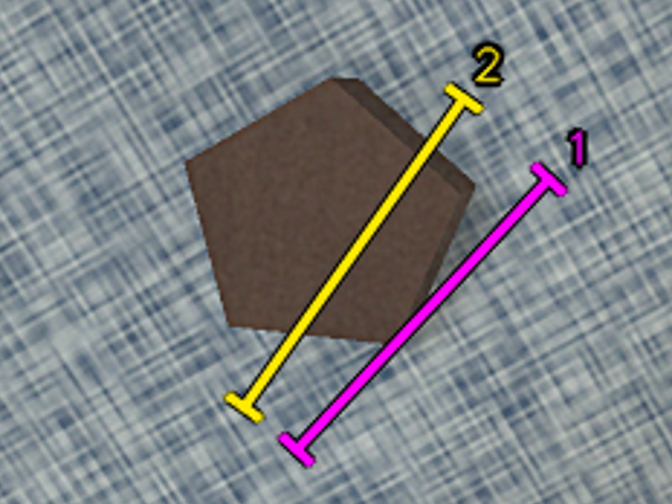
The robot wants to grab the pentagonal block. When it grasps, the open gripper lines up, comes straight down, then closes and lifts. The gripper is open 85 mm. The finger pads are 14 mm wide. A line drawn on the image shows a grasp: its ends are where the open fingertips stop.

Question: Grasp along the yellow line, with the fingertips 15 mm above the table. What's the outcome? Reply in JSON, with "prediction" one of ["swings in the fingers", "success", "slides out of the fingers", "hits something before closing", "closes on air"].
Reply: {"prediction": "success"}
